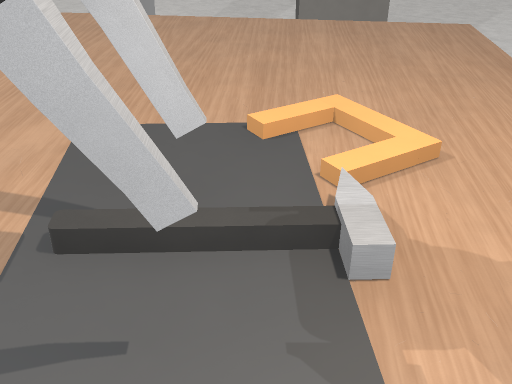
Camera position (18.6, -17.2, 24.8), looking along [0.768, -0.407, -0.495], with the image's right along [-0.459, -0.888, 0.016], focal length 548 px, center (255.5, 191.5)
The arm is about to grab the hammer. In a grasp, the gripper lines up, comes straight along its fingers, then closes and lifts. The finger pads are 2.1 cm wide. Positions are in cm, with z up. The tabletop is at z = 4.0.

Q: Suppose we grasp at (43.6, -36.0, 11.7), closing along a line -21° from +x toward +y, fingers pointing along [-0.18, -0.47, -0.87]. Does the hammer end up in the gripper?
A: No
